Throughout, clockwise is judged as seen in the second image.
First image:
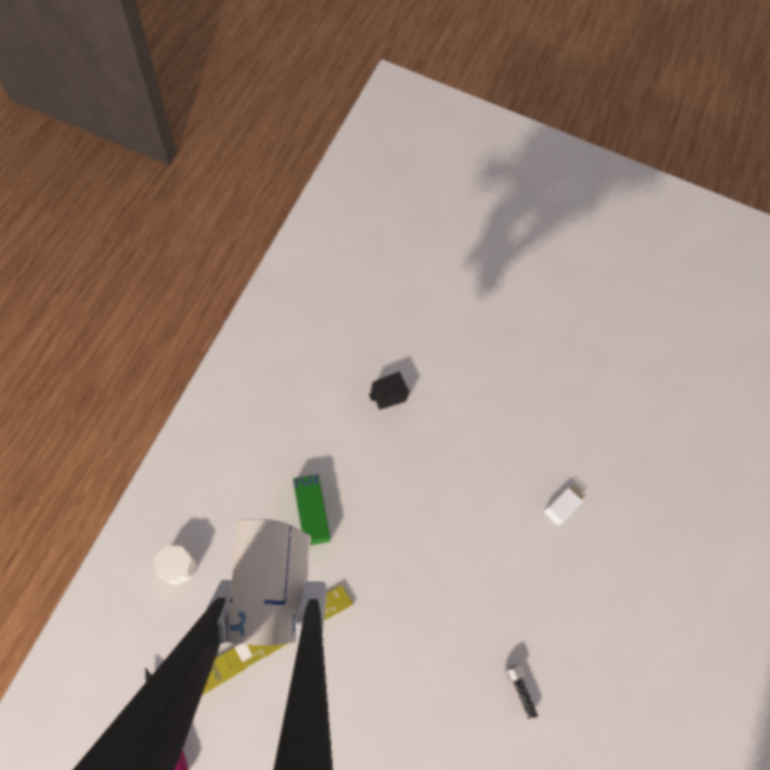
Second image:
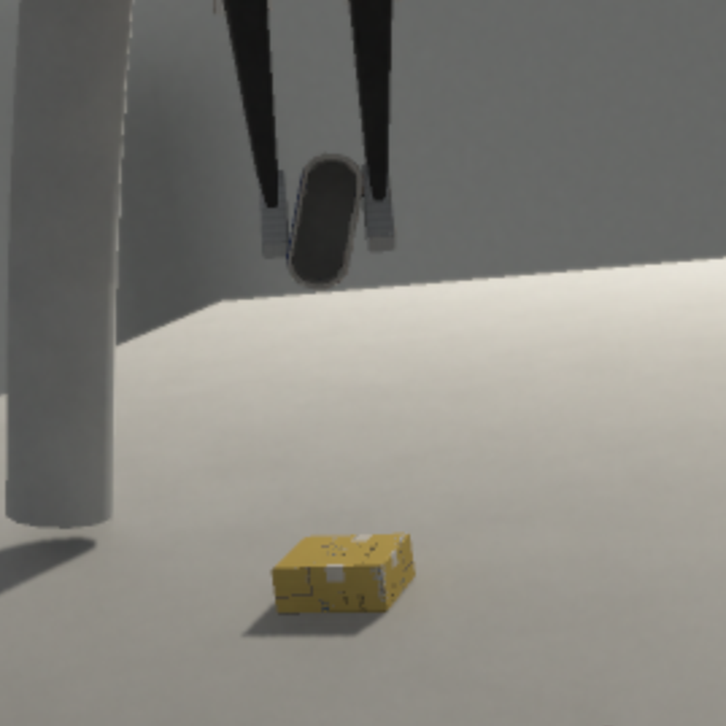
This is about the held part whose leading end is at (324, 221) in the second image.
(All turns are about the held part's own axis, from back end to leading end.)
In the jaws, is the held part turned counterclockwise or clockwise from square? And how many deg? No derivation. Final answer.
14 degrees clockwise
